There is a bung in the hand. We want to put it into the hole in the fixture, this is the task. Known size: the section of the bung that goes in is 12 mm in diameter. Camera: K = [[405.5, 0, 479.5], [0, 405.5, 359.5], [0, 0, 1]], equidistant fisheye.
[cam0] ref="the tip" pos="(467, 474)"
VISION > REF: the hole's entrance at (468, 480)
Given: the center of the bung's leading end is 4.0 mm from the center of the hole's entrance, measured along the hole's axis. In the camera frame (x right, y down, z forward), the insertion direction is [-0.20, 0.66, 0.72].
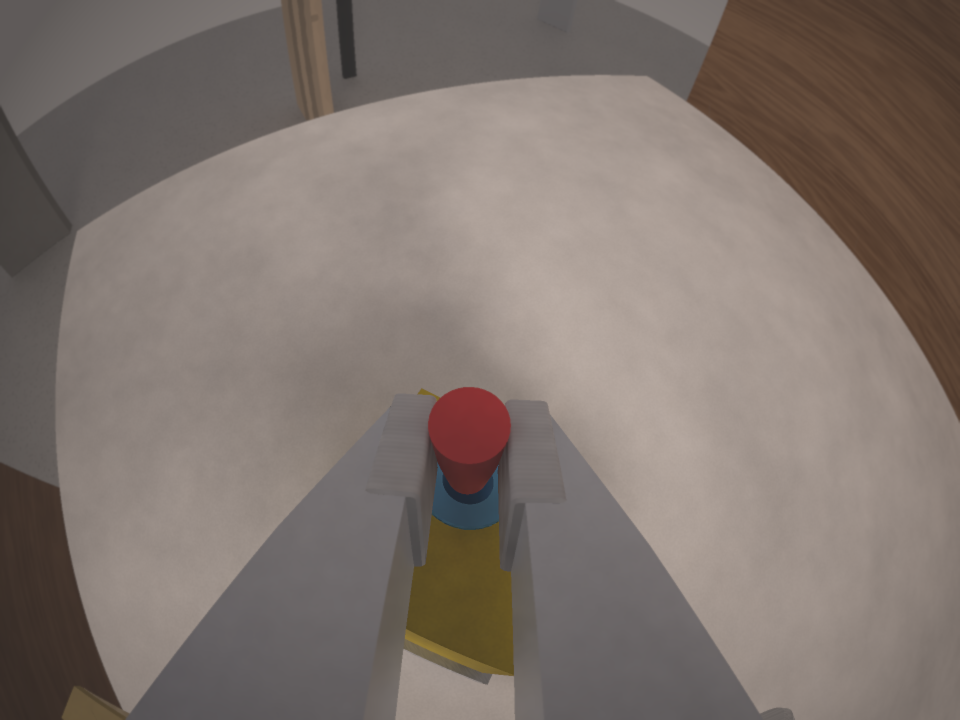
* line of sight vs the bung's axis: 14°
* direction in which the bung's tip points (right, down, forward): [-0.04, 0.50, 0.86]
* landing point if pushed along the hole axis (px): (464, 481)
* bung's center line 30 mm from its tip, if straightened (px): (499, 396)
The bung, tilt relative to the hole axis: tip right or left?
right
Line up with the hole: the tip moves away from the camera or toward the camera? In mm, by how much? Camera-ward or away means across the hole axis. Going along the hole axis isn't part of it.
away, 0.6 mm
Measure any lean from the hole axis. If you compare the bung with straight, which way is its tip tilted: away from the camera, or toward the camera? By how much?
Away from the camera, 15 degrees
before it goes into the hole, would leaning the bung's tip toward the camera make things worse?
no
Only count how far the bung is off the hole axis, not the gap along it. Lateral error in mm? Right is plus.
-0.7 mm
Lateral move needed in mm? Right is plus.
0.7 mm
